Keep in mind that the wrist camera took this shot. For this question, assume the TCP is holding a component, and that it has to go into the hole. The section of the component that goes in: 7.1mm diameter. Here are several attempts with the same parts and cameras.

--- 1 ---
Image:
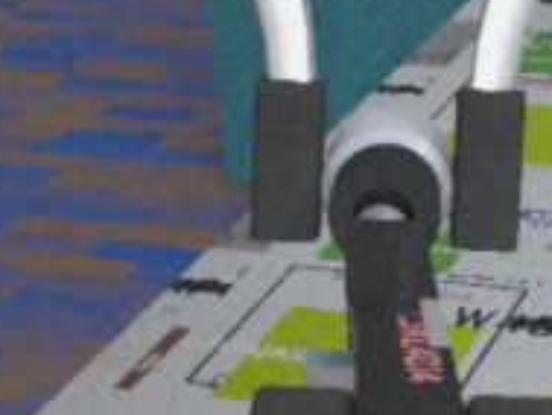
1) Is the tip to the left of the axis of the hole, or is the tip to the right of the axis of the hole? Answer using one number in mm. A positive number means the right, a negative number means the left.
0

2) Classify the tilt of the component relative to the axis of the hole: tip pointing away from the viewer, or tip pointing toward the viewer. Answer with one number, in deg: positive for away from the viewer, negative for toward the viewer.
5.2

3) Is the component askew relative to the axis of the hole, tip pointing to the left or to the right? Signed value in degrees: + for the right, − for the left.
-3.6

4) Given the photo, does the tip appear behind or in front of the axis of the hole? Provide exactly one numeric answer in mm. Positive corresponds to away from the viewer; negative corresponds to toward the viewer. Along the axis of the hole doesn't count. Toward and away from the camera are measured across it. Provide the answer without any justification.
-1

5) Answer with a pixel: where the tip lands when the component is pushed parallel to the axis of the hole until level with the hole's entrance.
(383,207)

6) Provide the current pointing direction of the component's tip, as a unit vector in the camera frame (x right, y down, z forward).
[-0.07, -0.27, 0.96]

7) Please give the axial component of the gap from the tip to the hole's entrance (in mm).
10

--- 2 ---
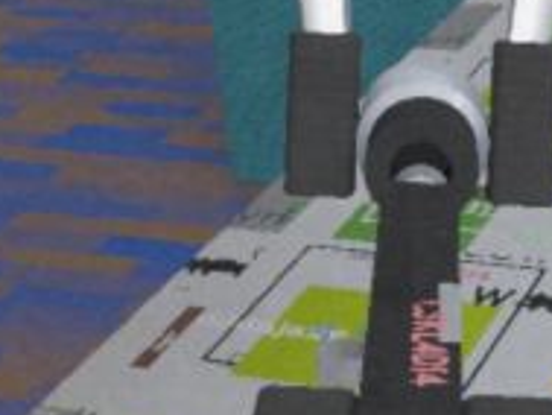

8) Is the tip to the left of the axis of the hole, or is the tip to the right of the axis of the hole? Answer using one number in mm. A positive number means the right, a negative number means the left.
0

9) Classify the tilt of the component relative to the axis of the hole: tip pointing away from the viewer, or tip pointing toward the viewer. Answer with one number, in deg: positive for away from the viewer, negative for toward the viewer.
0.0

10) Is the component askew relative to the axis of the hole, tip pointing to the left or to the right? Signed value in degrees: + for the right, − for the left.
0.0

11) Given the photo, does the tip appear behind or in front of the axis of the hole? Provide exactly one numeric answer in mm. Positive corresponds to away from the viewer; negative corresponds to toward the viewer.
0

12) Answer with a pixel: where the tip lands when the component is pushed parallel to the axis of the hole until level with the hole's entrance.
(421,171)

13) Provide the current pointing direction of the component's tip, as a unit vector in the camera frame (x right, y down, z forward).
[0.01, -0.35, 0.94]

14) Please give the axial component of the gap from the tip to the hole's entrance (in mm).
8

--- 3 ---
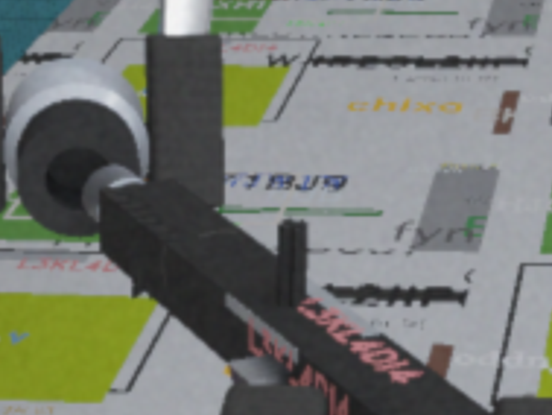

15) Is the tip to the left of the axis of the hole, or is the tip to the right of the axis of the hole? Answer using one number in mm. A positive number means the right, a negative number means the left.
3

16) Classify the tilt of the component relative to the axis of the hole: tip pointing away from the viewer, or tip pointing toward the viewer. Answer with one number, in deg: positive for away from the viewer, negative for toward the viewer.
-2.3

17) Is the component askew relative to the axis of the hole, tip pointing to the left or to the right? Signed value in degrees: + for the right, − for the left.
-20.4

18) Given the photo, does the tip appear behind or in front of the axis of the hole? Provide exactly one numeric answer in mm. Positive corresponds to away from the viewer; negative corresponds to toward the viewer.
1

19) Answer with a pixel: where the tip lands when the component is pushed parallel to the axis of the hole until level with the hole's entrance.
(108,181)

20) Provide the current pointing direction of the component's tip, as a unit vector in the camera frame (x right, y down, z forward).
[-0.53, -0.34, 0.77]

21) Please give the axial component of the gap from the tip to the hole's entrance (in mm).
4

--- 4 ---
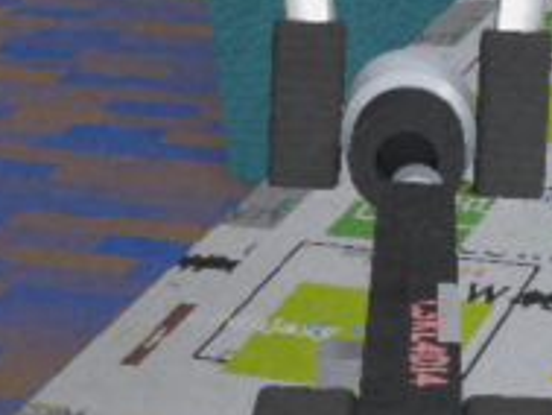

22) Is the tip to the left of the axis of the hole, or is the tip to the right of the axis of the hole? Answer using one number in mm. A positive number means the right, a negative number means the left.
1

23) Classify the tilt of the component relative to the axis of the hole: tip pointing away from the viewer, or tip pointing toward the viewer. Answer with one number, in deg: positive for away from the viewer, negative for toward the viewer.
0.0

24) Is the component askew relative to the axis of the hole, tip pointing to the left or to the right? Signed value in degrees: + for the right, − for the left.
-0.4

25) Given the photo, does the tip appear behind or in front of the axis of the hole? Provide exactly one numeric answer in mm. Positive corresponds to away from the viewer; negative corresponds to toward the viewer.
2

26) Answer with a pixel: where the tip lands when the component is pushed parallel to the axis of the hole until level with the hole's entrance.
(416,180)

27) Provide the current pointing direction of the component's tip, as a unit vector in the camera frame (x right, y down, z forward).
[0.00, -0.35, 0.94]

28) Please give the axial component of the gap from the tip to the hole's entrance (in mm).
4
